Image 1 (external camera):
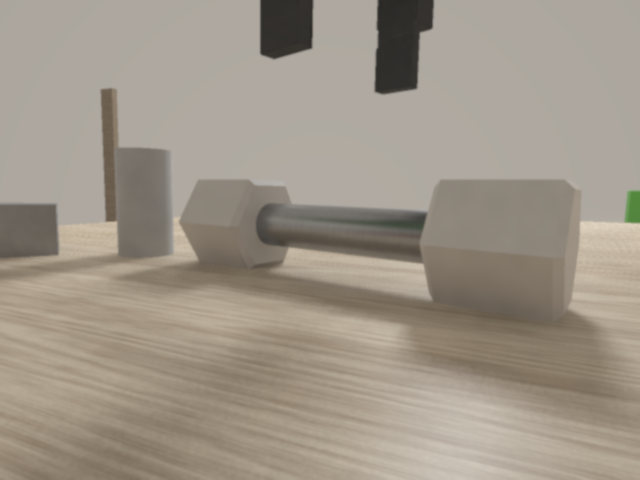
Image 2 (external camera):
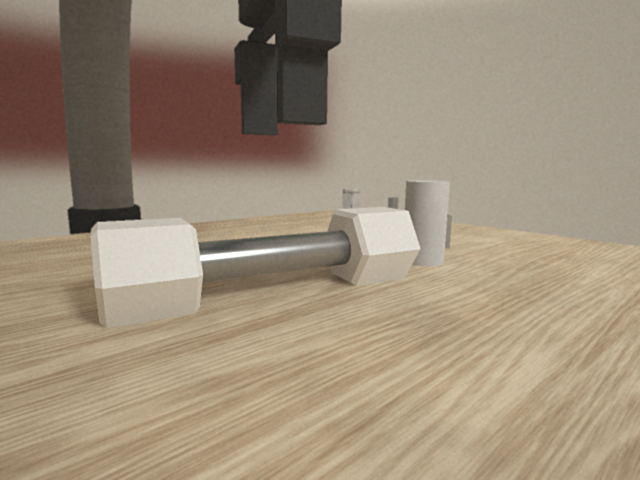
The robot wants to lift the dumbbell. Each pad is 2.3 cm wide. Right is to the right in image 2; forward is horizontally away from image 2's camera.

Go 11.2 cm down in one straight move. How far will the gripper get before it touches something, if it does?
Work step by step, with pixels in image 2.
Path of the gripper's tip: (277, 130) to (279, 309)
Height above the table: 10.1 cm to -1.1 cm
After 10.1 cm, a finger hits the table at (319, 311).
Answer: About 10.1 cm
